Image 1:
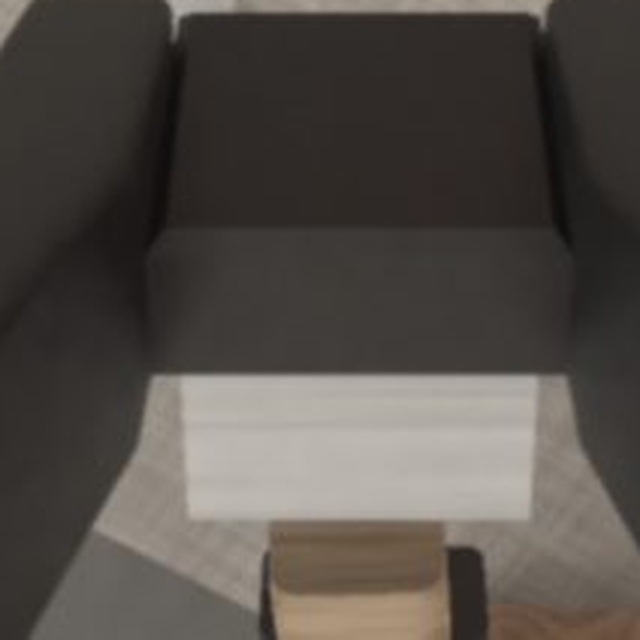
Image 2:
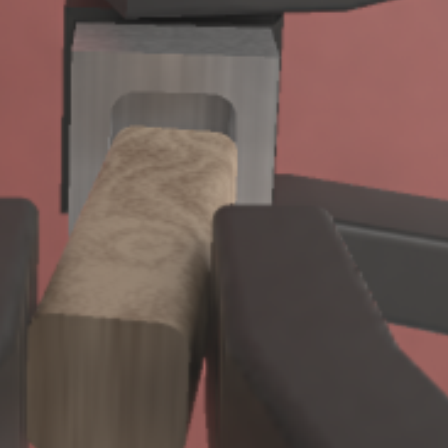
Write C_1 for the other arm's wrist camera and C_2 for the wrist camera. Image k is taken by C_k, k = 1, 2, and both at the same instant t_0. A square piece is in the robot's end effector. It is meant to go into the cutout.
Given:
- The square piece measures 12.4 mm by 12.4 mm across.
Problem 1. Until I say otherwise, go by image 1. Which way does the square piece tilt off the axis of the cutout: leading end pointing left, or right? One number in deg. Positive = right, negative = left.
-3

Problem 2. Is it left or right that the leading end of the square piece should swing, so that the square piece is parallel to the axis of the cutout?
Right

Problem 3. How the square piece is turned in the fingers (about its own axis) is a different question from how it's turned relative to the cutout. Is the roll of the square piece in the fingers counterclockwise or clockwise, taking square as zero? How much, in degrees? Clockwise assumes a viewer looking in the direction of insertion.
0 deg

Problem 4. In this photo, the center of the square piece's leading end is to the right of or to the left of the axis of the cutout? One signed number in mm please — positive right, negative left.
-0.2

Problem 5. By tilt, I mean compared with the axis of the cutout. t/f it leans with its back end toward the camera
false

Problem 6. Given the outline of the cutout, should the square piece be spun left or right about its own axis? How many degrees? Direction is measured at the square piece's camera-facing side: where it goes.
0 deg

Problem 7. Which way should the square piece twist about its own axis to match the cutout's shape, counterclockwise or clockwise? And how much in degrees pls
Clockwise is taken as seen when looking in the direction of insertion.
0 deg

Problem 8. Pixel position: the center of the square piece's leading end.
(356, 516)

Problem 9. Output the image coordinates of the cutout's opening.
(359, 396)

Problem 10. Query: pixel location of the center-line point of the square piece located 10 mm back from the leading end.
(364, 597)

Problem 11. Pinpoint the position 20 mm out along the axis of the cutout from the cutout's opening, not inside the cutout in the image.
(359, 599)

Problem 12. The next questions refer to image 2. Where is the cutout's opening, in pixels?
(172, 153)

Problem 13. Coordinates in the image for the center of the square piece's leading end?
(173, 187)

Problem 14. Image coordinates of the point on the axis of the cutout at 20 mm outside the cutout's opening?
(175, 219)

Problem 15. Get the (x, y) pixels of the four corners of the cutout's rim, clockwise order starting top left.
(110, 90), (237, 94), (232, 214), (107, 210)

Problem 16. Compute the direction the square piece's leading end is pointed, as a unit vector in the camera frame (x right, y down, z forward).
[0.14, -0.33, 0.93]

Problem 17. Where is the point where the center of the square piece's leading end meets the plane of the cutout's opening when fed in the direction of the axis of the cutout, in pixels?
(171, 151)

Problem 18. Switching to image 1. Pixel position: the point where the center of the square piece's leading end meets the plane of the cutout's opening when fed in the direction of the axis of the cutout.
(356, 395)

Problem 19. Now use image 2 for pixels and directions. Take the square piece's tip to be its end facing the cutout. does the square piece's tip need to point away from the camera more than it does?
yes
